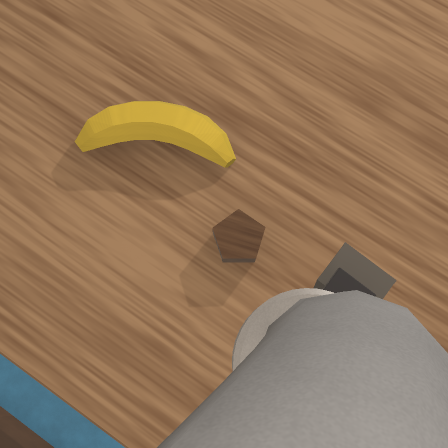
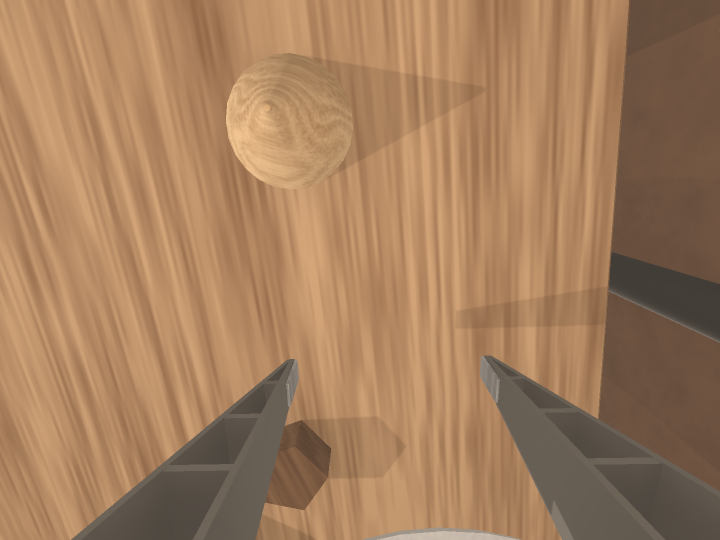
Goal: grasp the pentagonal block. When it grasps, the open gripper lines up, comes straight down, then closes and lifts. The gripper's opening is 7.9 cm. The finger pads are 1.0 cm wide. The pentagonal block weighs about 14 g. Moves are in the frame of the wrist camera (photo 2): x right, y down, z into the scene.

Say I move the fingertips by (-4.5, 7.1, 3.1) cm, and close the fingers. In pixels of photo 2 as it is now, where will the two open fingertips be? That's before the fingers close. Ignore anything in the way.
(222, 489) and (373, 486)

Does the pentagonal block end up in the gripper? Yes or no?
No

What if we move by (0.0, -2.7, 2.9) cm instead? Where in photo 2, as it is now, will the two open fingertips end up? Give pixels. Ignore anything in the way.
(308, 301) and (461, 298)

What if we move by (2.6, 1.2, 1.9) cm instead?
(358, 383) and (521, 380)

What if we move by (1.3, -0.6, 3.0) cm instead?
(332, 342) and (485, 339)
